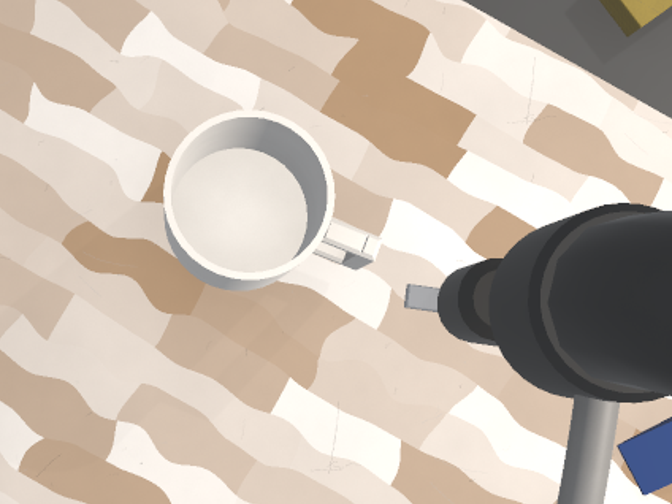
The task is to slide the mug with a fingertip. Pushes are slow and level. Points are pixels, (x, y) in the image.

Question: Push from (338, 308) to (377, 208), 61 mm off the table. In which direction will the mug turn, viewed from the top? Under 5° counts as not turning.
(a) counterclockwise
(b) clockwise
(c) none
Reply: a
